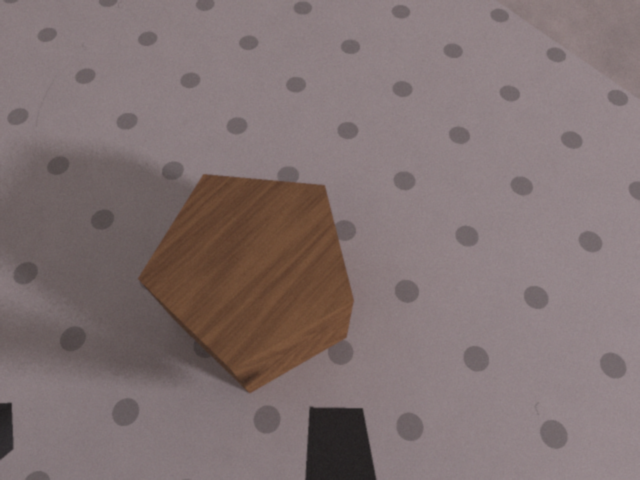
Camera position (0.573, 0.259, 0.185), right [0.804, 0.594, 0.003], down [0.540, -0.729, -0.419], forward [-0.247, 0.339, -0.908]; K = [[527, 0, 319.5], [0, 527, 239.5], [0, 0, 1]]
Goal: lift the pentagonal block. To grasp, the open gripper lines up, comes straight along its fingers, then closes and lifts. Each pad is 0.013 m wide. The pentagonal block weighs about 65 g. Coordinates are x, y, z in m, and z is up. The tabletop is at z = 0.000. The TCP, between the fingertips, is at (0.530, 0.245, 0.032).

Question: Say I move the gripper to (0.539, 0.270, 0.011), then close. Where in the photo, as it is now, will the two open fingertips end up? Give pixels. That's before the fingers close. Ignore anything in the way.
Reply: (128, 384) and (379, 387)

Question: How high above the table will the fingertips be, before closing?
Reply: 0.011 m

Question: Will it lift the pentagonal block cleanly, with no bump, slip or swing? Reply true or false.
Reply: false
